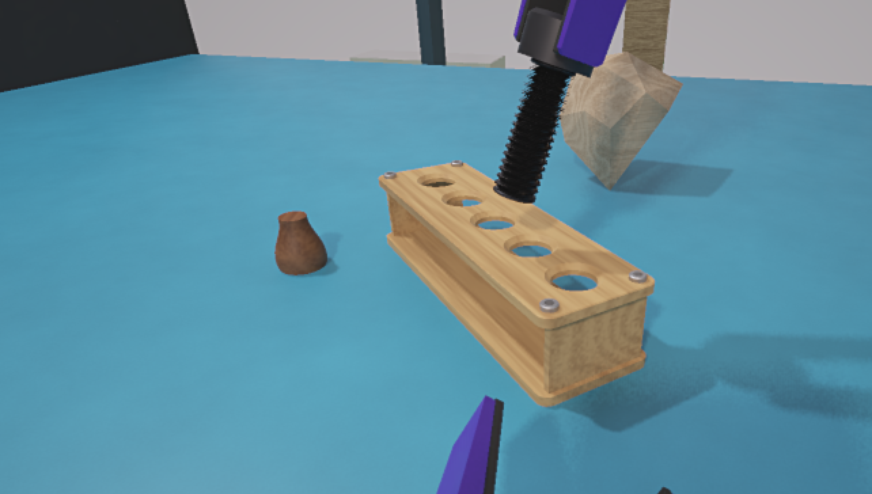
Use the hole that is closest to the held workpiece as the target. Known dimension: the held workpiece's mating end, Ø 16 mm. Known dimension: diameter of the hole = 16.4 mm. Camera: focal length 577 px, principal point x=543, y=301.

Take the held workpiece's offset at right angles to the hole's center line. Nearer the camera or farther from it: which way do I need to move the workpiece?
Farther from it.
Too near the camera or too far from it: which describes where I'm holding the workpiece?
Too near the camera.
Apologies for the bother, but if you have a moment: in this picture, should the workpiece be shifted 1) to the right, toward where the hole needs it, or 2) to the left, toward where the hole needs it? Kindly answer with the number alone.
1
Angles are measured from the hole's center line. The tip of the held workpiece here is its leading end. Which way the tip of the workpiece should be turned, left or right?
It should be turned to the right.
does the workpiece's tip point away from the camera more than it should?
no
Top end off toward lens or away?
away
